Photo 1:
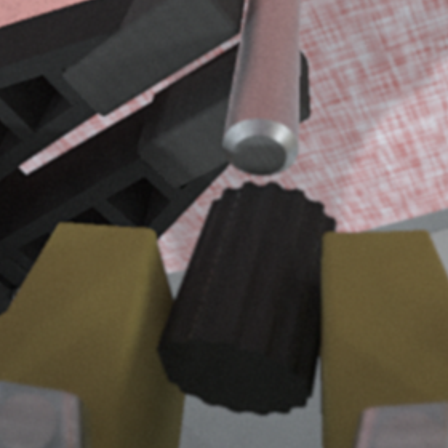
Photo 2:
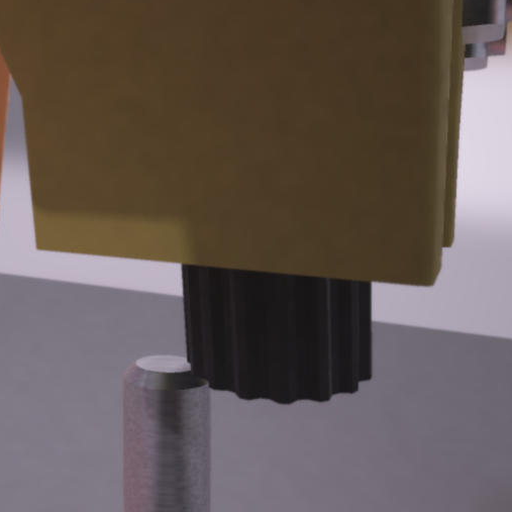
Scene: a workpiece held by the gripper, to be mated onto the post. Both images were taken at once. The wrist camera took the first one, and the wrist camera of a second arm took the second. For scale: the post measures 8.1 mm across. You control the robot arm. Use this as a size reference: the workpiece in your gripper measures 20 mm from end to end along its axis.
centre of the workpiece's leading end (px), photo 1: (273, 228)
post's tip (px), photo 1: (259, 156)
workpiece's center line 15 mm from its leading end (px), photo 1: (243, 339)
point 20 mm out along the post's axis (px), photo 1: (246, 316)
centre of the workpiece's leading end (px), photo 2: (275, 361)
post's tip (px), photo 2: (166, 363)
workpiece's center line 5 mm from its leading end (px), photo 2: (273, 306)
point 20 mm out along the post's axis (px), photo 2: (166, 148)
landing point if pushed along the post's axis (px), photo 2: (275, 377)
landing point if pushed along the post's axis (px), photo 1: (273, 219)
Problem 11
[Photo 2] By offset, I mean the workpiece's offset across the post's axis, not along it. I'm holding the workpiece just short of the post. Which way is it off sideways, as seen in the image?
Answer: Right.
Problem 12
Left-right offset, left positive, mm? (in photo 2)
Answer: -9.5 mm
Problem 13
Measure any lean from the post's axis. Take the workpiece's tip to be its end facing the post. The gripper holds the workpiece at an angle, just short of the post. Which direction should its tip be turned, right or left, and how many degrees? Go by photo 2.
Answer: Left, 3 degrees
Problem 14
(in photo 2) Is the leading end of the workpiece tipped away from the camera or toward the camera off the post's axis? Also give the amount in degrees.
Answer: away, 9°
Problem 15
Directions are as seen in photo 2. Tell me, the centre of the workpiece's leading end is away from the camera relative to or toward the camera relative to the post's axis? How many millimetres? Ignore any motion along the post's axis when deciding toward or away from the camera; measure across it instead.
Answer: toward, 2.4 mm
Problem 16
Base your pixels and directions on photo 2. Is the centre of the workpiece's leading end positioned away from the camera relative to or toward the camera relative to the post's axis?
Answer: toward
